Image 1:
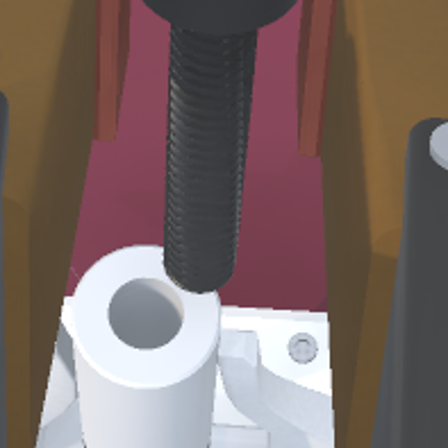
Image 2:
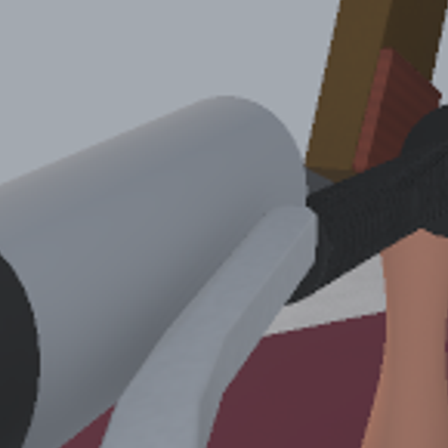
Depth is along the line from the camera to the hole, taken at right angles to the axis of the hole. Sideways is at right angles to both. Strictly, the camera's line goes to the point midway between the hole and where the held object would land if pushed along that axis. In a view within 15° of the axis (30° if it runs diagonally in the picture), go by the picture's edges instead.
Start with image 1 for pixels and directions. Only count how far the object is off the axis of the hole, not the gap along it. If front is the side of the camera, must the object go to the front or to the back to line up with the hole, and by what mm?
To the front, 4.8 mm.
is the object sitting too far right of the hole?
yes
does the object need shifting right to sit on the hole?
no
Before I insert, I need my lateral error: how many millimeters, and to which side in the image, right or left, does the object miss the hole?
5.6 mm, right
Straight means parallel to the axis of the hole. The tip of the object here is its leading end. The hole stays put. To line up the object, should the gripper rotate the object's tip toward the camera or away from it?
Rotate the tip 6.5° away from the camera.
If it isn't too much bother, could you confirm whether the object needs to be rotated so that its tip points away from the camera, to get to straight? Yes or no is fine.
Yes
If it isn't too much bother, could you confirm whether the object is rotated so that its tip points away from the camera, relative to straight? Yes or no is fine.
No
